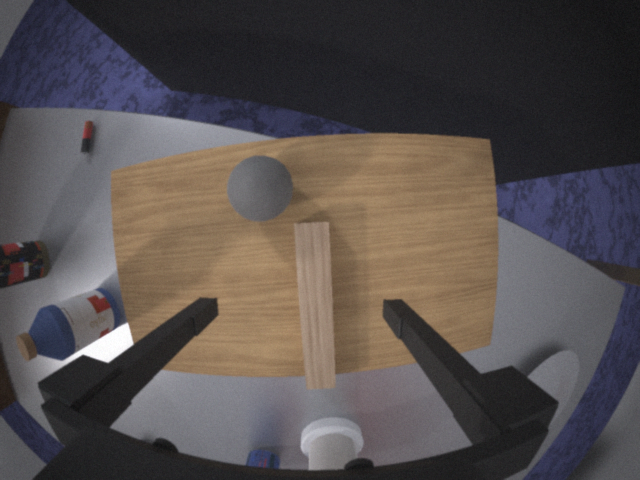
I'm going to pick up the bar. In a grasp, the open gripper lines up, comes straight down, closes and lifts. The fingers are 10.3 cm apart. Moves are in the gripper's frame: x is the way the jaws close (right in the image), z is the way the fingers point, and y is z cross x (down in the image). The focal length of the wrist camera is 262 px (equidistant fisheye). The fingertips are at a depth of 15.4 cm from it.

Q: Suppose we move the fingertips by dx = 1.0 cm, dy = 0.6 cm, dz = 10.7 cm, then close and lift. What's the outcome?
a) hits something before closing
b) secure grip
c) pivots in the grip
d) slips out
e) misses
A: e
